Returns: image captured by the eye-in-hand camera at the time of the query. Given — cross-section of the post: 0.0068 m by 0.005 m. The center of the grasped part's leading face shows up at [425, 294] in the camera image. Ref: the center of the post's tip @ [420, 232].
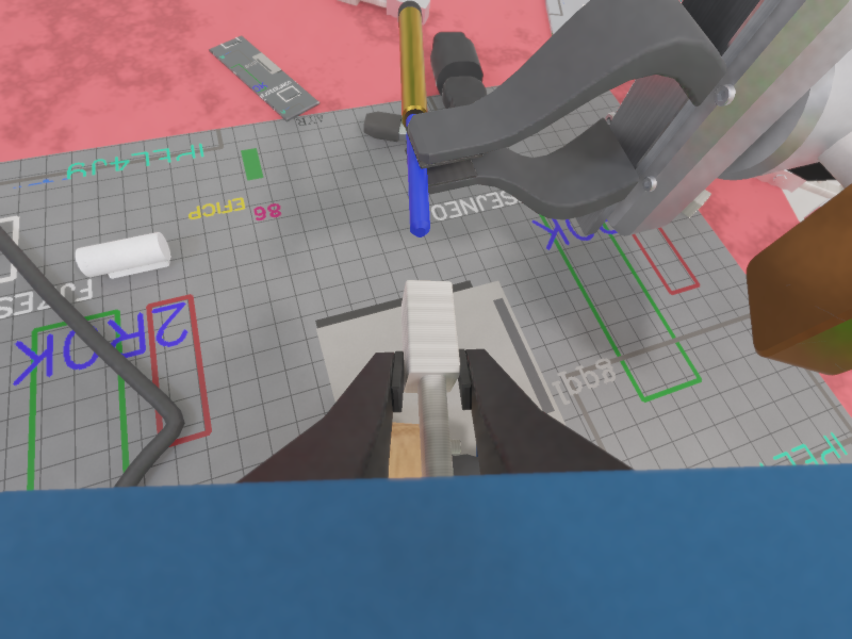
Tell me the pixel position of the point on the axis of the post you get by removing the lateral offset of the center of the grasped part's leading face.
[423, 301]
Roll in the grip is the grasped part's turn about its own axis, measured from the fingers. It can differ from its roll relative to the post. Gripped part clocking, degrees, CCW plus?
-9.4°
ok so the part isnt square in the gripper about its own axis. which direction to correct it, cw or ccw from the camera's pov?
ccw
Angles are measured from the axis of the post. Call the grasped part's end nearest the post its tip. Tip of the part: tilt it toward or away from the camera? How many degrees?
Toward, 7.2°
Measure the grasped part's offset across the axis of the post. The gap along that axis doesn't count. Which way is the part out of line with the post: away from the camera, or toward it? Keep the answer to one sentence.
It is out of line toward the camera.
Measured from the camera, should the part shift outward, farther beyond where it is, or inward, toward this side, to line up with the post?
Outward
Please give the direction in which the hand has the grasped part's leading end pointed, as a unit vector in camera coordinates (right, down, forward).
[-0.06, -0.88, 0.48]
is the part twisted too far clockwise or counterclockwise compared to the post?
clockwise
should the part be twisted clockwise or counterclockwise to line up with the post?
counterclockwise
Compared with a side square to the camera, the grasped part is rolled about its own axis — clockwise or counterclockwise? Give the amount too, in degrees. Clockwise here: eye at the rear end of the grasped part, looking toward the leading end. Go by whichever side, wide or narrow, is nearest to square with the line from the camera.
Clockwise, 10.0°
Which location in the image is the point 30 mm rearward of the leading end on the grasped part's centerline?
[433, 427]
